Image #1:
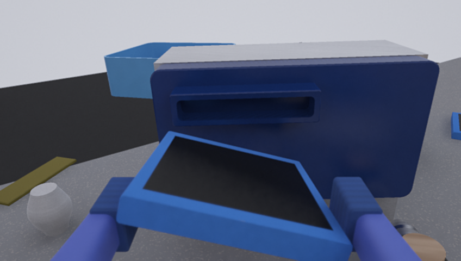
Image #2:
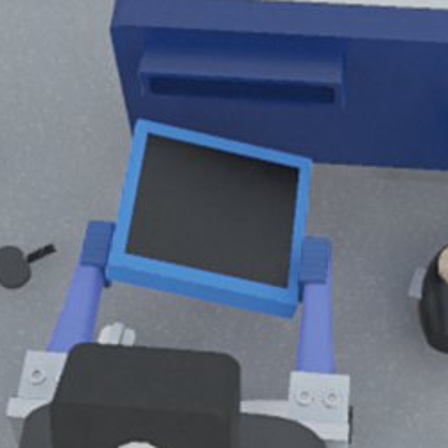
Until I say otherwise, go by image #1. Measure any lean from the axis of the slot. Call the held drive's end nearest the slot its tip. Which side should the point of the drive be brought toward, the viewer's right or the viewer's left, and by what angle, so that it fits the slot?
The viewer's right, 2°
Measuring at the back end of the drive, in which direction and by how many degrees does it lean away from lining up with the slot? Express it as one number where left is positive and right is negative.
-2°
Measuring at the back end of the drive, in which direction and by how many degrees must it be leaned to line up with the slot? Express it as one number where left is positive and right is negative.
+2°
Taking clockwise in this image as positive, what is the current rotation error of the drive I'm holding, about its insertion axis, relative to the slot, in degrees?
+16°
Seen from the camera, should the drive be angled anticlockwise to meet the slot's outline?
Yes
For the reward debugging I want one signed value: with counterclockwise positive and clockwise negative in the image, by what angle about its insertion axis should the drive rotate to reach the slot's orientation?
16°
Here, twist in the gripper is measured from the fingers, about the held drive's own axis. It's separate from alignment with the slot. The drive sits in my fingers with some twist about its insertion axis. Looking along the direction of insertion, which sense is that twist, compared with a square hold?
Clockwise
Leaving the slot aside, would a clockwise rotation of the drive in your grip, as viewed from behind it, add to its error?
Yes
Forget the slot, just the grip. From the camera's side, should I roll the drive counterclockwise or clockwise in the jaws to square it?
counterclockwise
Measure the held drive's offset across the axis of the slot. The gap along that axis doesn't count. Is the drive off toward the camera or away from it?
away
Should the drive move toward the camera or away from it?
toward
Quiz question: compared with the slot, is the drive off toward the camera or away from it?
Away from it
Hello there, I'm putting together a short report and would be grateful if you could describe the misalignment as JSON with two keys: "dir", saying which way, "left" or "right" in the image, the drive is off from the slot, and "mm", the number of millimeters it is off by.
{"dir": "left", "mm": 6}
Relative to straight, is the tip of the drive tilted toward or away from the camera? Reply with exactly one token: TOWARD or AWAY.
AWAY
